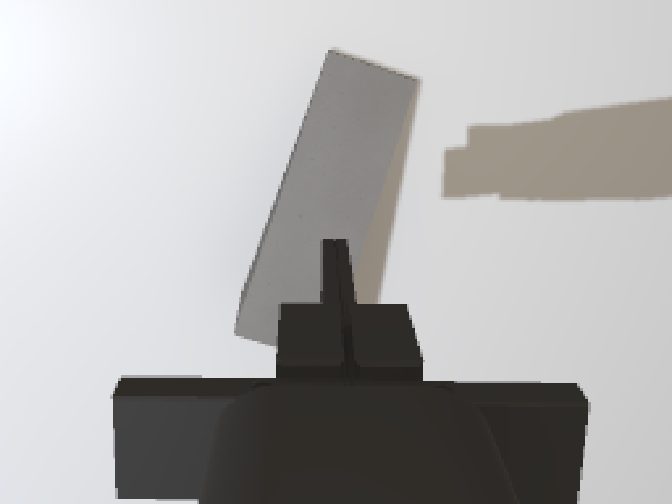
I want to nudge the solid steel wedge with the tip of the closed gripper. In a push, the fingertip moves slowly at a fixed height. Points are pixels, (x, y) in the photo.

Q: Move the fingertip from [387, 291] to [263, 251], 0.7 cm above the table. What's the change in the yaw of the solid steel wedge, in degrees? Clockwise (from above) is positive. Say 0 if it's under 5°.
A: 31
